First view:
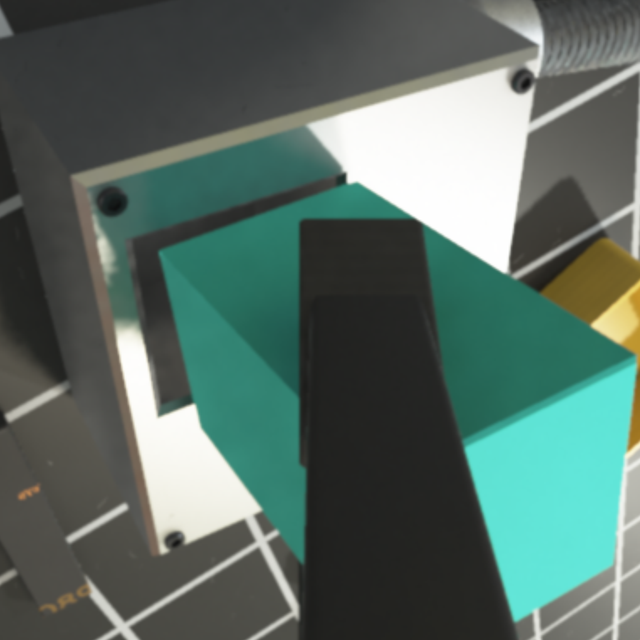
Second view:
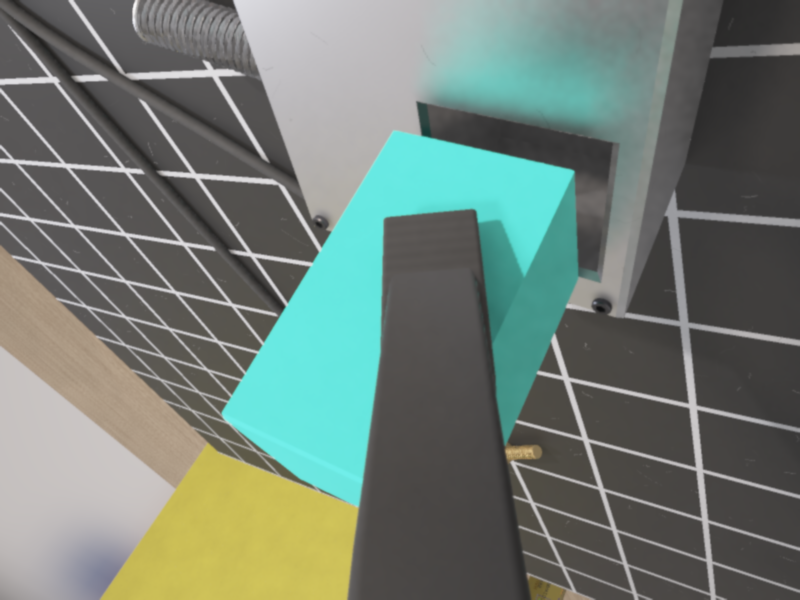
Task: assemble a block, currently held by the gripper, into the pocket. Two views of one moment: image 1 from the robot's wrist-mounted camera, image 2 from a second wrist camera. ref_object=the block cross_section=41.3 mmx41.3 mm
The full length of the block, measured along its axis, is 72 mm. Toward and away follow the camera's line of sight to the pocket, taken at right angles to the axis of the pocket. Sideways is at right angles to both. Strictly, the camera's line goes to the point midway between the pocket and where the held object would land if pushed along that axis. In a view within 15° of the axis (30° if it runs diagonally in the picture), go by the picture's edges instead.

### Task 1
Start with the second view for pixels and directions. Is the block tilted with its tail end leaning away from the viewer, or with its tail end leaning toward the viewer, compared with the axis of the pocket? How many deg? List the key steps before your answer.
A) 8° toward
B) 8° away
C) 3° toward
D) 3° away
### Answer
Tip at [492, 206]
50 mm back along its center line: [396, 392]
If it were straight, that would be at [394, 378]
The difference has a component of 12.7 px away from the viewer
At about 1.87 px/mm, that's 12.7 / 1.87 = 6.8 mm
Its tail end leans asin(6.8 / 50) = 8° that way, so its tip points toward the viewer
Answer: B
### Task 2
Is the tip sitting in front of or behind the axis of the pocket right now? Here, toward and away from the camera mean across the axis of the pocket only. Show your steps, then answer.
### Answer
The second view: tip at [492, 206], pocket at [513, 197]
The first view: tip at [274, 305], pocket at [248, 299]
Let g be the gap along the axis, d the offset away from the second view's camera, and s the offset to the right in the second view
s ≈ -3.4 mm
In the second view it looks 4.2 mm out along the axis: 0.76 g + 0.64 d + 0.01 s = 4.2
In the first view it looks 4.1 mm out along the axis: 0.7 g - 0.48 d - 0.53 s = 4.1
Solving: g = 4.3 mm, d = 1.5 mm
Answer: Behind
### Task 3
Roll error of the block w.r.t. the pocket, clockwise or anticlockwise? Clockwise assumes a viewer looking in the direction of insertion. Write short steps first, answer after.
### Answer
Across its tip, its midline runs from [417, 187] to [574, 227]
Matched to the pocket, that would run from [417, 185] to [574, 229]
So it's rolled about 2° anticlockwise
Answer: Anticlockwise
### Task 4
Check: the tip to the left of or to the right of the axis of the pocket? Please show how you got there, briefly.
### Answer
Tip at [492, 206], pocket at [513, 197]
Gap along the axis ≈ 4.3 mm
Pushed straight in, it lands at [499, 193]
Its miss has a component of 14.3 px to the left
Scale that way ≈ 4.25 px/mm
Offset = 14.3 / 4.25 = 3.4 mm
Answer: Left
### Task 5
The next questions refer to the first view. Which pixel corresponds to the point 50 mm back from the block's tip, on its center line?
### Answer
[422, 443]
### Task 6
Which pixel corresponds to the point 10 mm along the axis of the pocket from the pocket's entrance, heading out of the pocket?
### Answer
[271, 328]
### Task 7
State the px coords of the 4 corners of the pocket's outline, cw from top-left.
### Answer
[135, 244], [340, 180], [339, 343], [163, 410]
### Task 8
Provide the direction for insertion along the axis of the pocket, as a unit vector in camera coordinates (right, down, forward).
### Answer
[-0.47, -0.57, 0.67]
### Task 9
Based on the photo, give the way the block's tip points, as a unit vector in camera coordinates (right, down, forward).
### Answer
[-0.48, -0.45, 0.75]
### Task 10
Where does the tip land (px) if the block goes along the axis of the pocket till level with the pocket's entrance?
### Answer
[265, 293]
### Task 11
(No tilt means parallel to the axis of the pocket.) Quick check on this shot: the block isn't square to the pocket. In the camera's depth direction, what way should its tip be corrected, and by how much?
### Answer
Toward the camera, 7°
